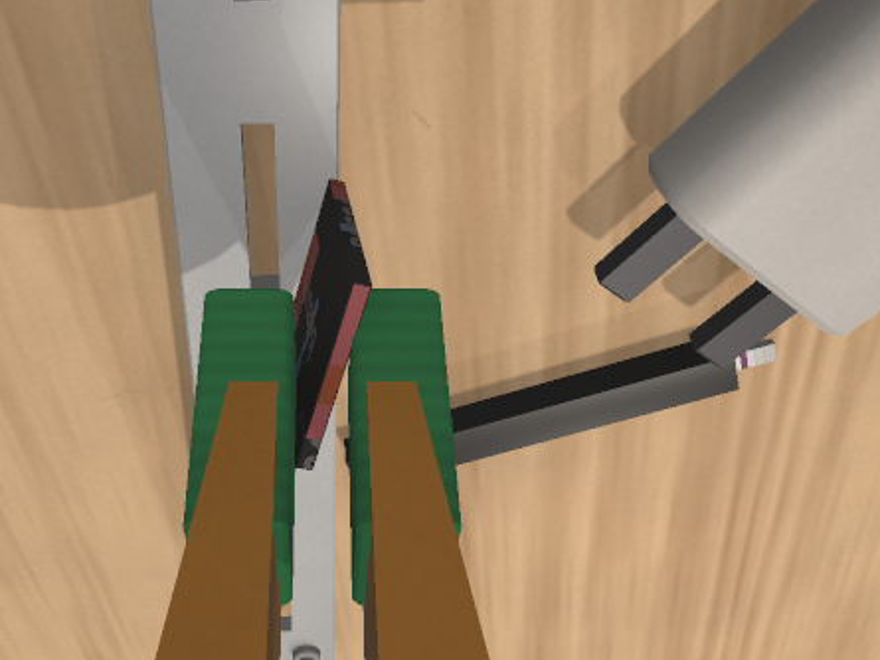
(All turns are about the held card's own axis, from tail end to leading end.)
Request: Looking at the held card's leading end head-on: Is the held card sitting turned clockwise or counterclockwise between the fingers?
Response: Counterclockwise

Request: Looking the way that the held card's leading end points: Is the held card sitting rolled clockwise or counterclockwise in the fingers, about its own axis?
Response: Clockwise

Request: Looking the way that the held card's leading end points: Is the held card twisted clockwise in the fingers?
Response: Yes

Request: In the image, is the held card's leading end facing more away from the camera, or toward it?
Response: Away

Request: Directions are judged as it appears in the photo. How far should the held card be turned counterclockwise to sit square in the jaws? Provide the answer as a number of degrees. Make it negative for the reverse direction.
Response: 15
